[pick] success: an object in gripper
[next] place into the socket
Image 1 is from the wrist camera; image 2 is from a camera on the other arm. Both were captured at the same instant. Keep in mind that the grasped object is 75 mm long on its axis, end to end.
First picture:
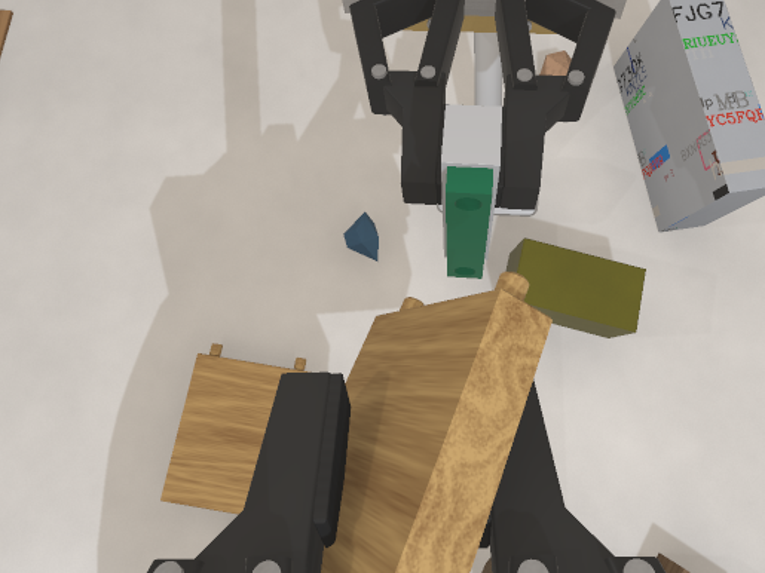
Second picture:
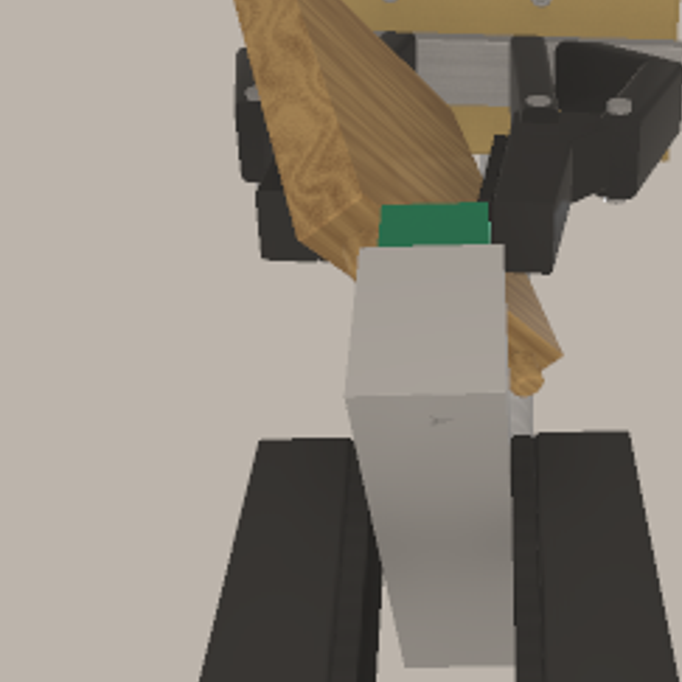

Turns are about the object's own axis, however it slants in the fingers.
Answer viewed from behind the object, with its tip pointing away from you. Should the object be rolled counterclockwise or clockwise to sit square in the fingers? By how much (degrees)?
Counterclockwise, 31°
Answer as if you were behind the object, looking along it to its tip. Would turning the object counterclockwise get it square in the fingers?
Yes
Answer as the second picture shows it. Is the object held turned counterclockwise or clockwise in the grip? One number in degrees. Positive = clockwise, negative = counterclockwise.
-31
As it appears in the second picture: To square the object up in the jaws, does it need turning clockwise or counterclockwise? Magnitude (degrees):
Clockwise, 31°
